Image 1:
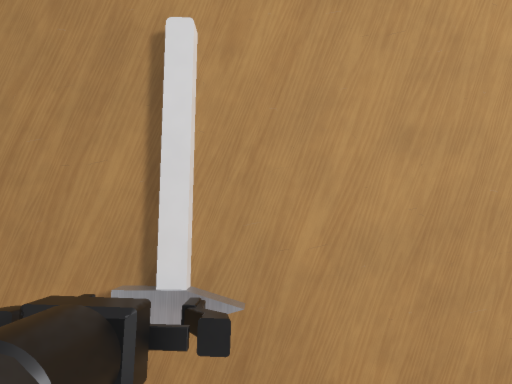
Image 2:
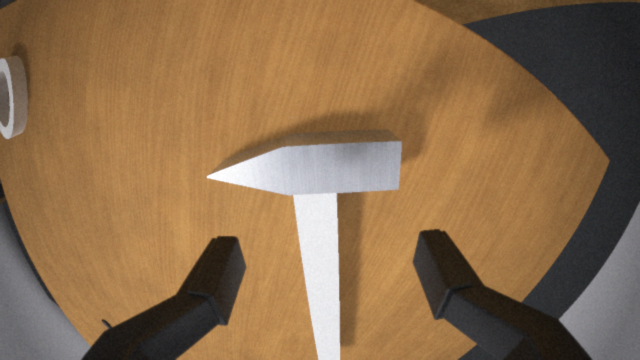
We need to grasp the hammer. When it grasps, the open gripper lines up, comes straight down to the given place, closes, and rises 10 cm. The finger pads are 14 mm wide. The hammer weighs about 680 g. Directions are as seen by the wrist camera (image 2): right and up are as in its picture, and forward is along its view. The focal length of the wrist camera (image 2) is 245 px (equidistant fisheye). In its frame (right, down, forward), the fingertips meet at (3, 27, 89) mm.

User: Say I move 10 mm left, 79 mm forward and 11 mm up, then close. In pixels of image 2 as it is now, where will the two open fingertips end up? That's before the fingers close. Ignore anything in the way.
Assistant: (263, 204) and (359, 202)

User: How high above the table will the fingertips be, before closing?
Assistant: 8 mm

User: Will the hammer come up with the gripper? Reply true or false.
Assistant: true
